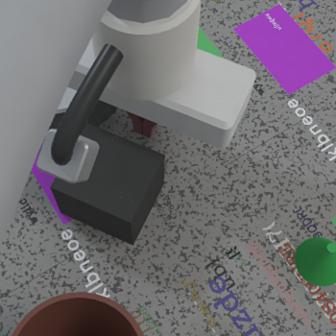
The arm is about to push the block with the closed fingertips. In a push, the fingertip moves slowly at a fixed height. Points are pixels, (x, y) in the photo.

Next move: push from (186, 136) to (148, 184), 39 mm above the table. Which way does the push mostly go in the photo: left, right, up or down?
down

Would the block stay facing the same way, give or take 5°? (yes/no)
no
